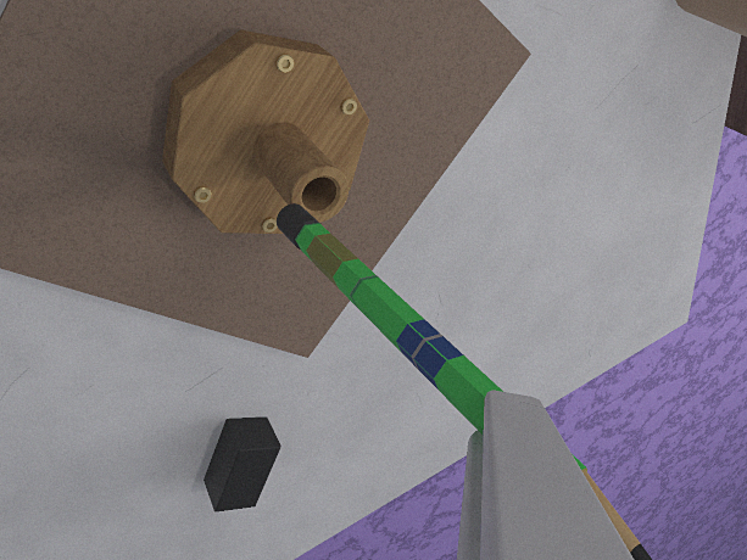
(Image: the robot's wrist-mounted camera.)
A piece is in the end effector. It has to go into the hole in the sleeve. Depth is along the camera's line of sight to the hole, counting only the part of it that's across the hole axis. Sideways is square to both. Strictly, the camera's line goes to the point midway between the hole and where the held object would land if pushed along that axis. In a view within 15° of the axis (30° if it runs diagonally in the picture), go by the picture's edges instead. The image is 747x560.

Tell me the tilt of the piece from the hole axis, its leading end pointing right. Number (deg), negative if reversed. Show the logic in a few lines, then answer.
Leading end at [289, 217]
50 mm back along its center line: [369, 293]
If it were straight, that would be at [354, 303]
The difference has a component of 17.6 px right
At about 3.59 px/mm, that's 17.6 / 3.59 = 4.9 mm
Its tail end leans asin(4.9 / 50) = 6° that way, so its leading end points left
=> -6
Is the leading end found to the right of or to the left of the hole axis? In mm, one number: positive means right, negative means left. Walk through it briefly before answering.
Leading end at [289, 217], hole at [320, 195]
Gap along the axis ≈ 0.6 mm
Pushed straight in, it lands at [289, 216]
Its miss has a component of 37.4 px left
Scale that way ≈ 3.0 px/mm
Offset = 37.4 / 3.0 = 12.5 mm
=> -12.5
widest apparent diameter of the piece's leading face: 26 px
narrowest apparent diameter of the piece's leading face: 21 px
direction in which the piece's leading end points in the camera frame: [-0.53, -0.50, 0.68]
